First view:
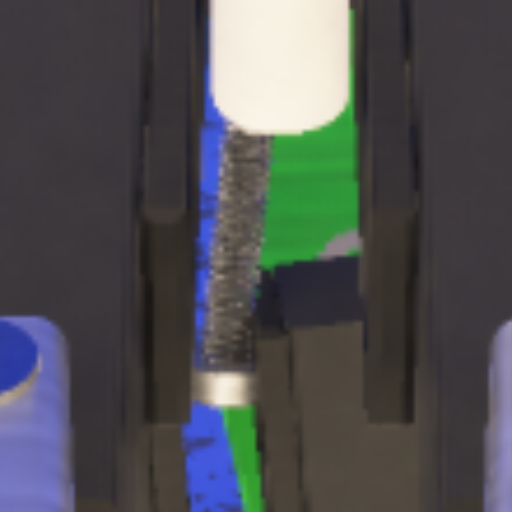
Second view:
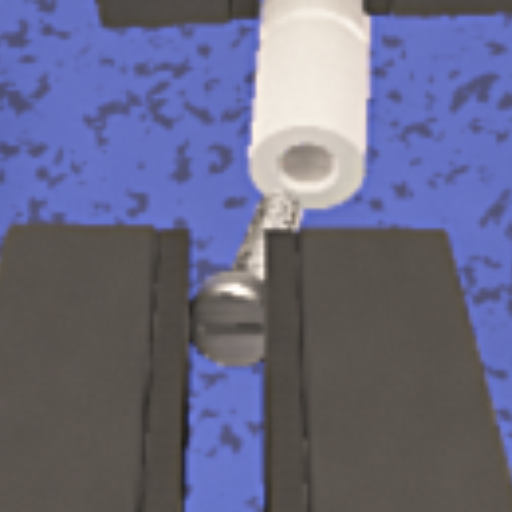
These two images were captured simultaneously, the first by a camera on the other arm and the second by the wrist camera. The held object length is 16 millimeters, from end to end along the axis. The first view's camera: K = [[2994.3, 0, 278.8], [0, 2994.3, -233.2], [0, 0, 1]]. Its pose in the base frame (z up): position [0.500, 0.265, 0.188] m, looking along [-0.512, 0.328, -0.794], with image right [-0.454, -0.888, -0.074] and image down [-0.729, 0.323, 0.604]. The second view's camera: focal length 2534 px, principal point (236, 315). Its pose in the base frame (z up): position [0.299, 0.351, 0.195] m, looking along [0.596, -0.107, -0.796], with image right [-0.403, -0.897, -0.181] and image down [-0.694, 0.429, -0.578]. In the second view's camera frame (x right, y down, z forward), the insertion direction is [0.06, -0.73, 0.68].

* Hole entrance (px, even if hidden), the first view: (280, 92)
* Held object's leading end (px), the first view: (249, 121)
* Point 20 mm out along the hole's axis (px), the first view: (282, 372)
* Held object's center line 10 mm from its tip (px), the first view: (231, 289)
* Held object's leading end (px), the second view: (279, 210)
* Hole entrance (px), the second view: (306, 168)
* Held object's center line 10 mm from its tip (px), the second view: (250, 282)
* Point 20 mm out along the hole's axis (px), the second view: (293, 398)
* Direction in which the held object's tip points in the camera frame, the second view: [0.19, -0.48, 0.86]
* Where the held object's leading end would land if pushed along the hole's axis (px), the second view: (281, 181)
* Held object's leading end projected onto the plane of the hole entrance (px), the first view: (249, 81)
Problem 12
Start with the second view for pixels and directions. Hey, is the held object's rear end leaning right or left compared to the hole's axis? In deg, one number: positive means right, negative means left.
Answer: -8.4
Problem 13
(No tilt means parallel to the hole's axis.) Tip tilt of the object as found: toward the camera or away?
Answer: As found, the tip is tilted 17.2° away from the camera.
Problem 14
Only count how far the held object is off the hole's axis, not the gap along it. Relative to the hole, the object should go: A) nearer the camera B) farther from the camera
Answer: A
